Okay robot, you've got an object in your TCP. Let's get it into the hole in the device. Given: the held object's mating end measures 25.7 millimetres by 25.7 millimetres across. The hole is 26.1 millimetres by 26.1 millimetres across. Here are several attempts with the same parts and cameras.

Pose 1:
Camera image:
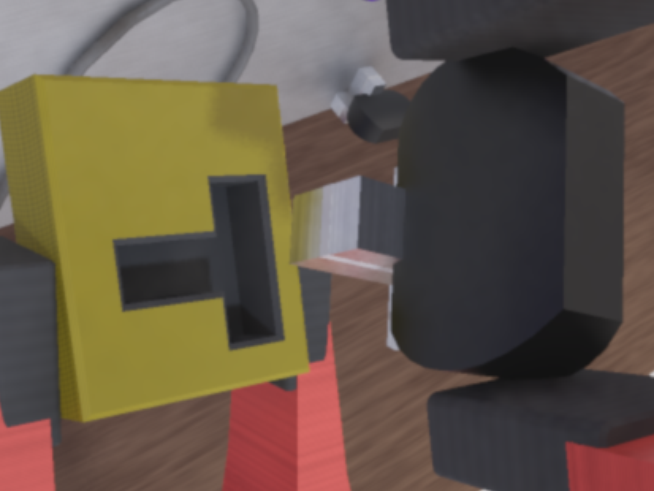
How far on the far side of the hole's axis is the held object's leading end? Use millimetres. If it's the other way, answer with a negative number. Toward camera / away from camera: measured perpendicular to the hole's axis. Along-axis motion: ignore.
3
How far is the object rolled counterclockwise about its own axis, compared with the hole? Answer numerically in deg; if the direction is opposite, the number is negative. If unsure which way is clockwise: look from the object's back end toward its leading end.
-15
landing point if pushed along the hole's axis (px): (218, 262)
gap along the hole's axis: 37 mm

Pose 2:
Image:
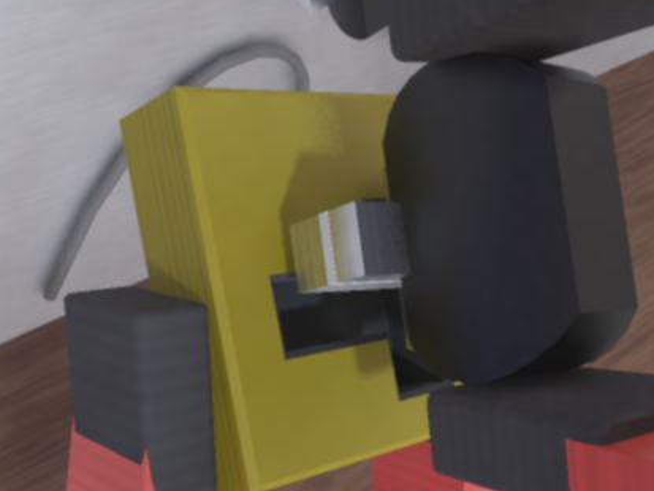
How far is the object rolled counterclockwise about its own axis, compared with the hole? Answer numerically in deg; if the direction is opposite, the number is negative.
-4
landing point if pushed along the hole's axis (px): (356, 262)
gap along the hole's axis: 3 mm

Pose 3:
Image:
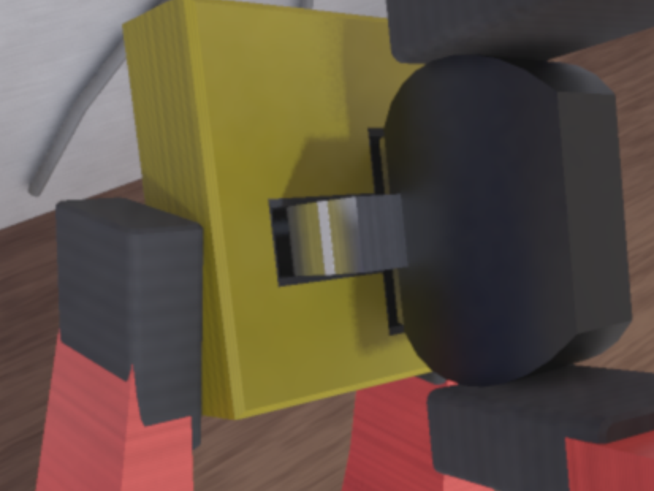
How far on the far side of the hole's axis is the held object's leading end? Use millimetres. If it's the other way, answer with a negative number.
0
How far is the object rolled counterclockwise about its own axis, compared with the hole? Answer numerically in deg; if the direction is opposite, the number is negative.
0
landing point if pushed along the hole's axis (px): (361, 234)
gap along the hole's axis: 1 mm

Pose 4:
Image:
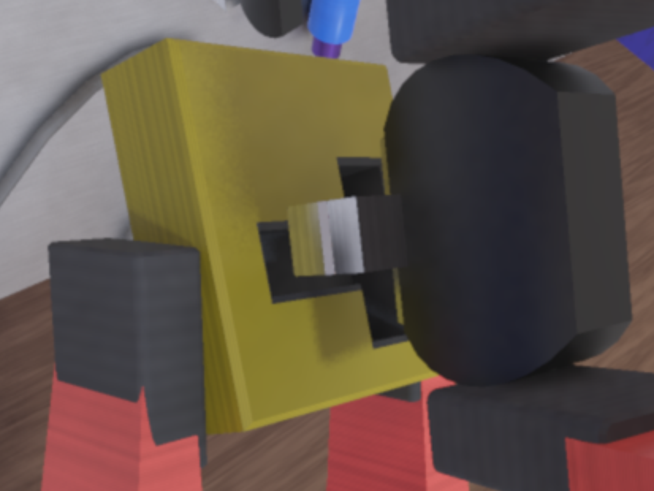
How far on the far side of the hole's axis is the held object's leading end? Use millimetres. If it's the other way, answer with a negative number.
-4
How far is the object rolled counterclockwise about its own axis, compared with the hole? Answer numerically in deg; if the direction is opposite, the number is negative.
0
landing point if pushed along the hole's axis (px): (318, 247)
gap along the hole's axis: 9 mm

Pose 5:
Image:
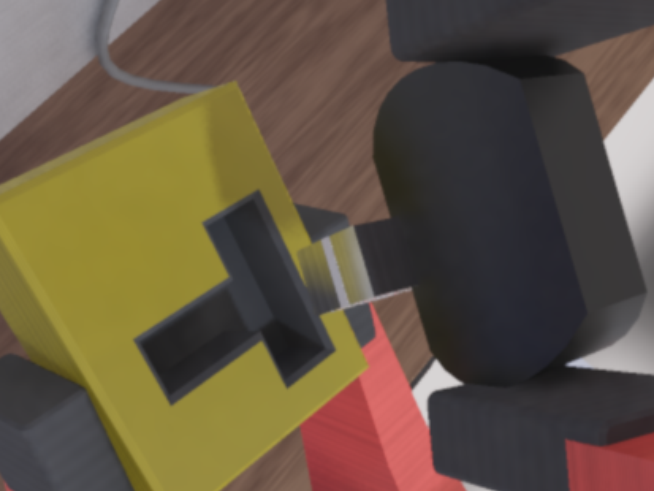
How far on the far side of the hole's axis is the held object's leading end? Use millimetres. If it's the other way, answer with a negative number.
9
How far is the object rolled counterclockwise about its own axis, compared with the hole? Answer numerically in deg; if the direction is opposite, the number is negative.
-18
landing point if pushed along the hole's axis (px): (282, 271)
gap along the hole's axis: 23 mm

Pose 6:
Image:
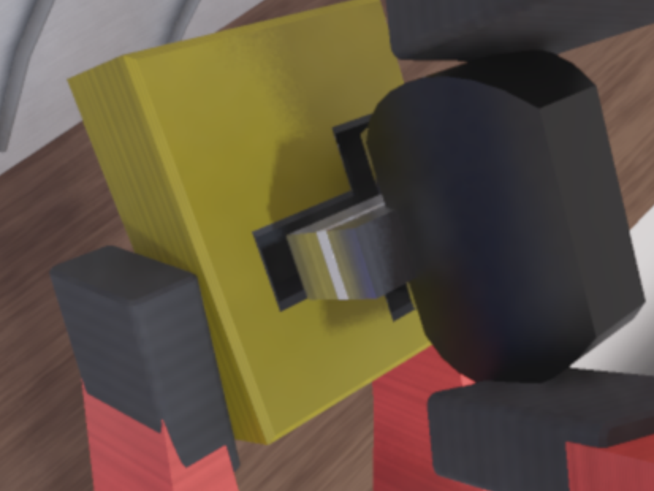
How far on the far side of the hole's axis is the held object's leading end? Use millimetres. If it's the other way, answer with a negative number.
0
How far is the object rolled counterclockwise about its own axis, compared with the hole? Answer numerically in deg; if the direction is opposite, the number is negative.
0
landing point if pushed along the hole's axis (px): (347, 235)
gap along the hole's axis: 4 mm

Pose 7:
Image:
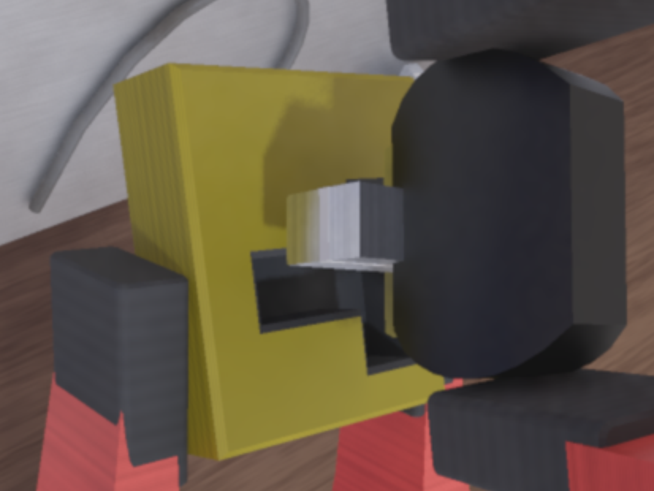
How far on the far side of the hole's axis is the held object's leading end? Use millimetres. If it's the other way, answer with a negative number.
-2
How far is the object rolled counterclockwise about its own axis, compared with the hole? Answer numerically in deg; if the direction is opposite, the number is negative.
-9
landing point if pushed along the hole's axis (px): (323, 242)
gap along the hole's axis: 8 mm

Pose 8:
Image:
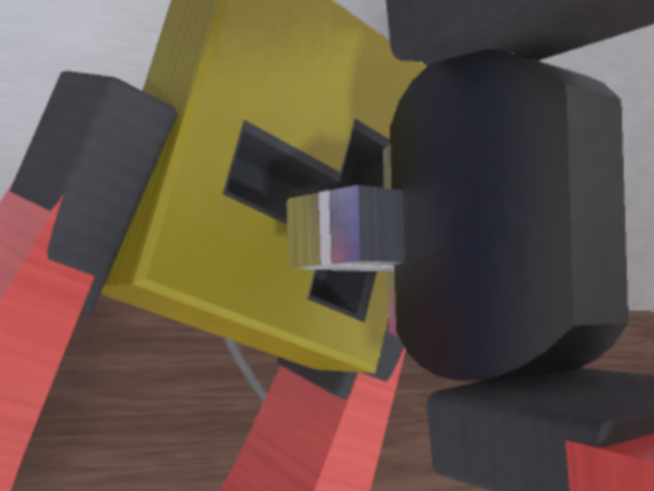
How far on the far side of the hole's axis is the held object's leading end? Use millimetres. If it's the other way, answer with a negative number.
-3
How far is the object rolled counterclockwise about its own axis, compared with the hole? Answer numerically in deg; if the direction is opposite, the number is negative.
19
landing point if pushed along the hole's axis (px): (307, 244)
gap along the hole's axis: 12 mm
